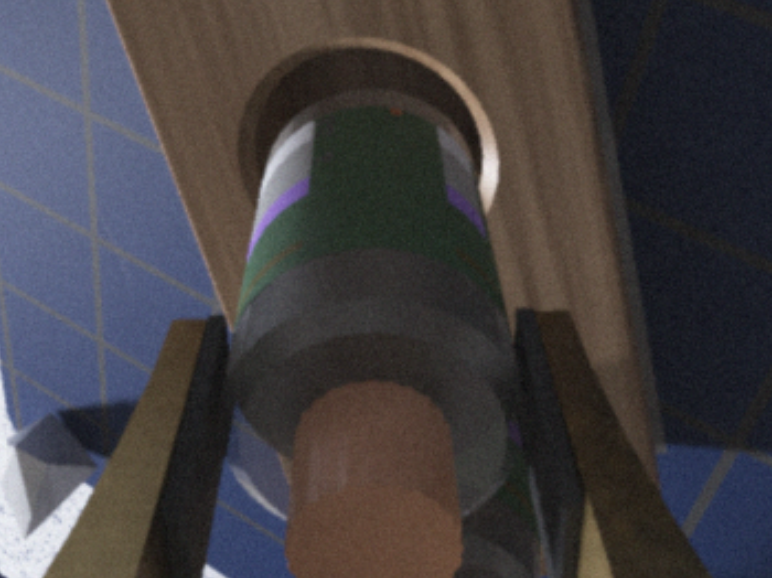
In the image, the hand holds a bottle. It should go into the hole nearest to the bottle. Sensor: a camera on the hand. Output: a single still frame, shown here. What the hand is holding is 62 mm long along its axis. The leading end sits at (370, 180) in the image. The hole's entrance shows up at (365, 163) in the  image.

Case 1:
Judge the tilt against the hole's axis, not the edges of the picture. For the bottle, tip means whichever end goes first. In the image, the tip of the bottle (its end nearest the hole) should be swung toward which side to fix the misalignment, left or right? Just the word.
right
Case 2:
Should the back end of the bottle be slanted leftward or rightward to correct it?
It should be slanted leftward.
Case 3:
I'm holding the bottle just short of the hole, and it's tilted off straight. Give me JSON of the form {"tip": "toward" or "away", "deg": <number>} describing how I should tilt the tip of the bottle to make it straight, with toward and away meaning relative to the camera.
{"tip": "toward", "deg": 3}
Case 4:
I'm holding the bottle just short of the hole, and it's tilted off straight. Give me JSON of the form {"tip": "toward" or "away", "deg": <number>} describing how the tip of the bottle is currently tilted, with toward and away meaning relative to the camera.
{"tip": "away", "deg": 3}
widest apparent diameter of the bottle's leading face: 177 px
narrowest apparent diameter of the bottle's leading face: 157 px
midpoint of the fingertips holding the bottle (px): (372, 353)
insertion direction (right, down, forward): [0.14, -0.46, 0.88]
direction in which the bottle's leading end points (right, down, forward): [-0.01, -0.46, 0.89]
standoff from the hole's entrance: 5.0 mm
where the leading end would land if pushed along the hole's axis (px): (376, 163)
